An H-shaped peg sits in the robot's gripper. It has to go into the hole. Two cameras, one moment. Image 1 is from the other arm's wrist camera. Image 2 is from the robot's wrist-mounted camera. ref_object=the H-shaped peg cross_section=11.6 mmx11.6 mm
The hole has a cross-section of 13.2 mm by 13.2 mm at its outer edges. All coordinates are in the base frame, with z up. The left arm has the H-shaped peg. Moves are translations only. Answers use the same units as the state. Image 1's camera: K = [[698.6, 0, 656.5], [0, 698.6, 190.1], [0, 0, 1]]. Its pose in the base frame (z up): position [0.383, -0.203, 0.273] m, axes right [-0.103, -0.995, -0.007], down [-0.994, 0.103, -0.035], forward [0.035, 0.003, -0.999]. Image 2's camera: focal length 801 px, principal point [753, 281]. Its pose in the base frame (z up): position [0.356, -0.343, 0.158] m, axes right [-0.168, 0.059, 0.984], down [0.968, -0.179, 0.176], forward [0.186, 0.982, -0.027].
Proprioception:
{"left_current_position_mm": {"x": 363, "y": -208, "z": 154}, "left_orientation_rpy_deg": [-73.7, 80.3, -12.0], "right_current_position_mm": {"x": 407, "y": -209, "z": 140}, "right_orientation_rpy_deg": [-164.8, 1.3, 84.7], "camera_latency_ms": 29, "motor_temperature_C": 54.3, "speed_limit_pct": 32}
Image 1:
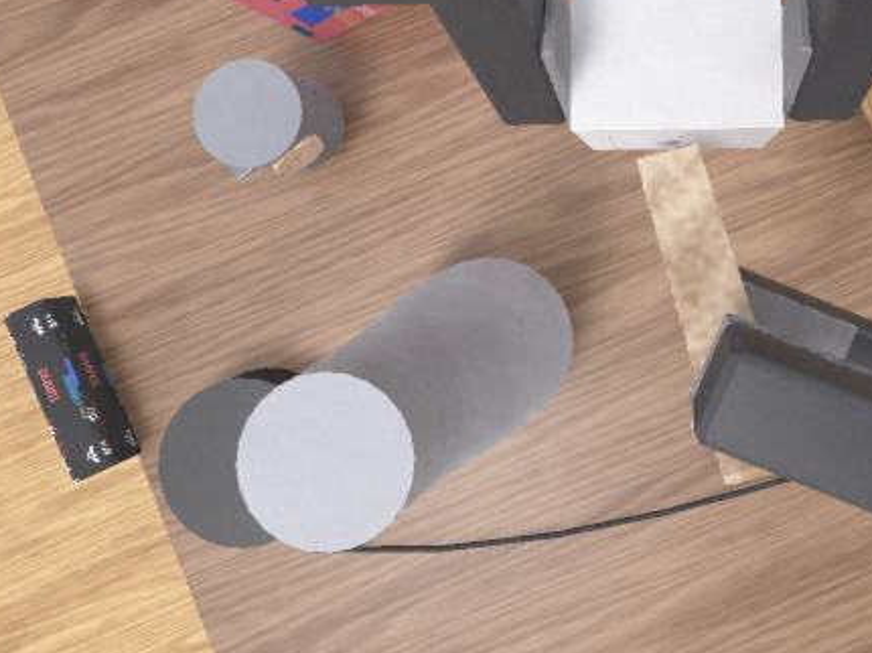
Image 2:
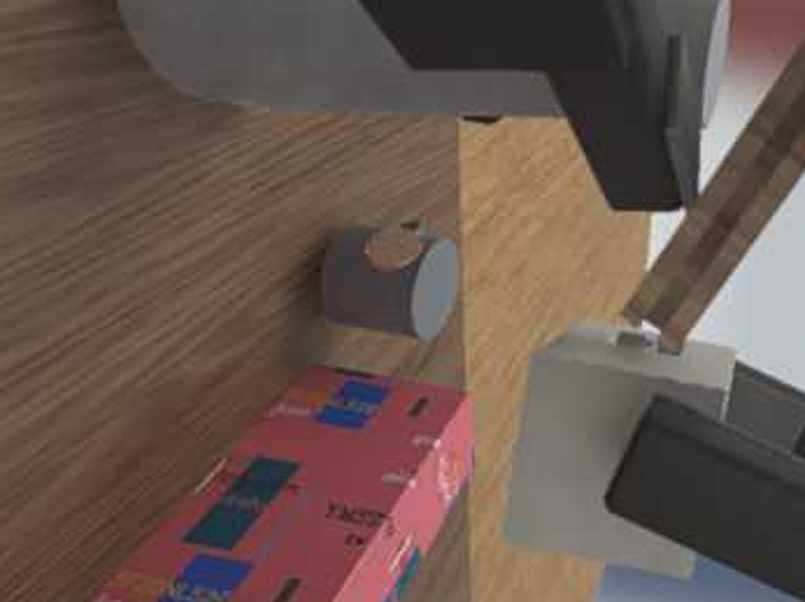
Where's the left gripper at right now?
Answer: {"x": 363, "y": -208, "z": 154}
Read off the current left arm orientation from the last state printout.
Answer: [-73.7, 80.3, -12.0]
